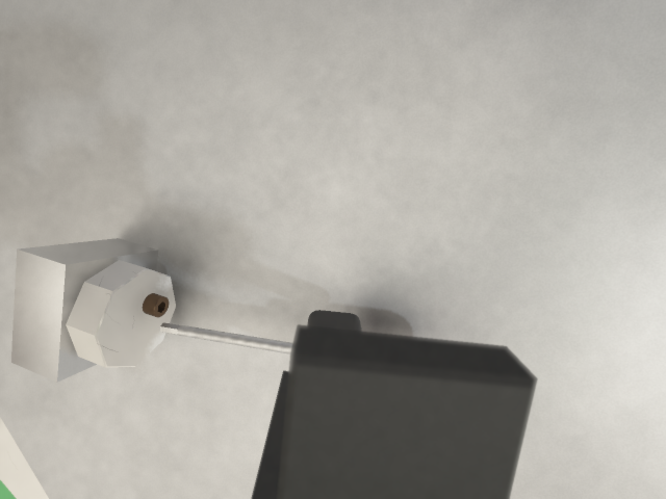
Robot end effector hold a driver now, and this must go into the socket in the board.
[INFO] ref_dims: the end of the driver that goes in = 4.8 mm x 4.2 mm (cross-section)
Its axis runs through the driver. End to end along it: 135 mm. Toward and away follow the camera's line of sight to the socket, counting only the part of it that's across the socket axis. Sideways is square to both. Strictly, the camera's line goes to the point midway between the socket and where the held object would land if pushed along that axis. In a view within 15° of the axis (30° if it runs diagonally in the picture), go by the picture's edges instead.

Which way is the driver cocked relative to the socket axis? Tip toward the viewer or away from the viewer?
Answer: Away
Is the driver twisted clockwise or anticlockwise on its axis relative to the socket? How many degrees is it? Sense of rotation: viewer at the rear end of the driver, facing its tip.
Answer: Unclear from this view: somewhere between 6° clockwise and 33° anticlockwise. I'd look again from closer, or from another side.
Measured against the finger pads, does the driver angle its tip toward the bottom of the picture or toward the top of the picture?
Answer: Down
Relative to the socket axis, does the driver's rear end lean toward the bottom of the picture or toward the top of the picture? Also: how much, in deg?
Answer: Up, 8°
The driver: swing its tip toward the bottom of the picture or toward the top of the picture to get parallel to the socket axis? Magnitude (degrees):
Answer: Up, 8°
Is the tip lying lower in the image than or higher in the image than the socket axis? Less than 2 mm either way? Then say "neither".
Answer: Lower
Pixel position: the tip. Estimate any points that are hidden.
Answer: (162, 327)
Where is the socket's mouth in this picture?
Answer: (162, 307)
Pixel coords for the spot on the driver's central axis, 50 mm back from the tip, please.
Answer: (257, 342)
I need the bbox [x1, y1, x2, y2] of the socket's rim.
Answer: [158, 301, 165, 312]
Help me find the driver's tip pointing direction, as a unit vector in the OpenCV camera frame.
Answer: [-0.95, -0.08, 0.31]
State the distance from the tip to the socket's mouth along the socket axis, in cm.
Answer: 0.30 cm
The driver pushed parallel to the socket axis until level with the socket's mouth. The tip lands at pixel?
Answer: (157, 325)
